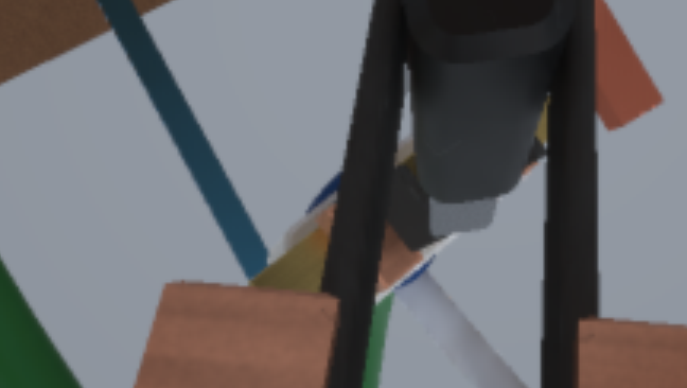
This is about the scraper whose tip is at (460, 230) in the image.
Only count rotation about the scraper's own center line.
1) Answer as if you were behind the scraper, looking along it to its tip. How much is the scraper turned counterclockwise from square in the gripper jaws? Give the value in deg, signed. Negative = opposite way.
14.2
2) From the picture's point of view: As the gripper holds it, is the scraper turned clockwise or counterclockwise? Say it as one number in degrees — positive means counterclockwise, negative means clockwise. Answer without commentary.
14.2
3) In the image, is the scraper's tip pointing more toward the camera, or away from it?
Away
